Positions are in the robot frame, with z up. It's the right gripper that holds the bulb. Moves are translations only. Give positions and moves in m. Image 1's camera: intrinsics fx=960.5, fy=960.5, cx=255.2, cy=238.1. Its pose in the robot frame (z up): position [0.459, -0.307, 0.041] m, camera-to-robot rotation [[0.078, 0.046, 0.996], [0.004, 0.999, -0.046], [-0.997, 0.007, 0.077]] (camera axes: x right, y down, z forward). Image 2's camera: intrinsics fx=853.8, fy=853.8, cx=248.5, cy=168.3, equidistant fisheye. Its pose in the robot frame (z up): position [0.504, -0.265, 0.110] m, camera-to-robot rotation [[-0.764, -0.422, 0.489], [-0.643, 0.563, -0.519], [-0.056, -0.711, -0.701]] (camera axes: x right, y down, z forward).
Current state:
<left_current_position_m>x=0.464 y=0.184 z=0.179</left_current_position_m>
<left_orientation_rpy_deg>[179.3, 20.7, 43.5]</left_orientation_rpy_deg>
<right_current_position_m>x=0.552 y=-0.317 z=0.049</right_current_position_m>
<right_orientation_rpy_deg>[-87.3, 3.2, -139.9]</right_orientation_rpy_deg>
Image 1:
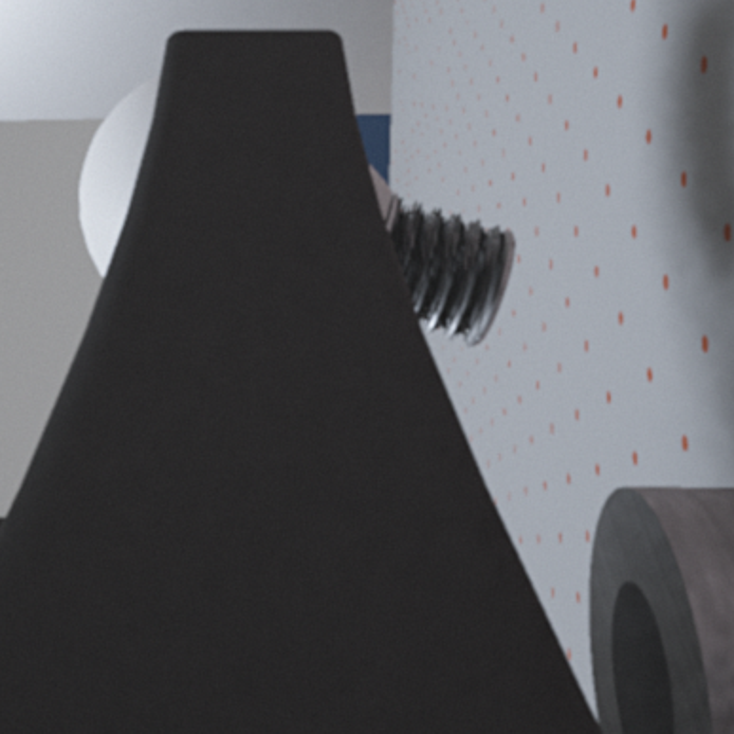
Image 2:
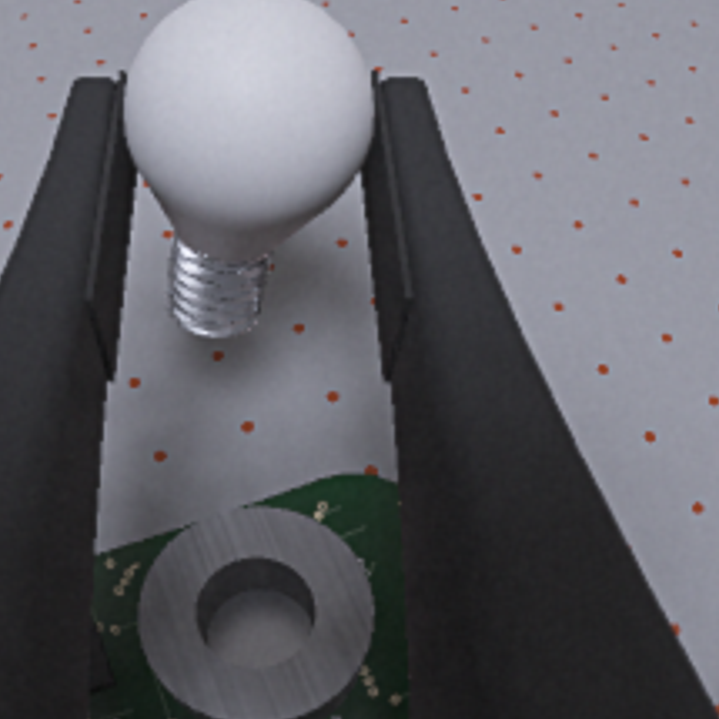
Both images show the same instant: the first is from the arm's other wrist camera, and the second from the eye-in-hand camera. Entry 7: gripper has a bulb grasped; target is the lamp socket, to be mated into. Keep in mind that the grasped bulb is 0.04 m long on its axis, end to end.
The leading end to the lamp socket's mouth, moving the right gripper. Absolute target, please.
x=0.524 y=-0.292 z=0.045
